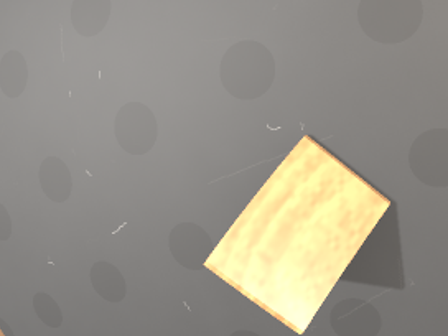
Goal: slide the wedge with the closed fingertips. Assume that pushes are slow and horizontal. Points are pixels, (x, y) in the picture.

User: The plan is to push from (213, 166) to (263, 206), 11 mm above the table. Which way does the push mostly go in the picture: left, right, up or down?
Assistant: right

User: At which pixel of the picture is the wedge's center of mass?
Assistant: (296, 235)

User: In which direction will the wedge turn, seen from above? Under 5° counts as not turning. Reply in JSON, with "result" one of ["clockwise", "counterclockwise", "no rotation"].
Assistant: {"result": "no rotation"}
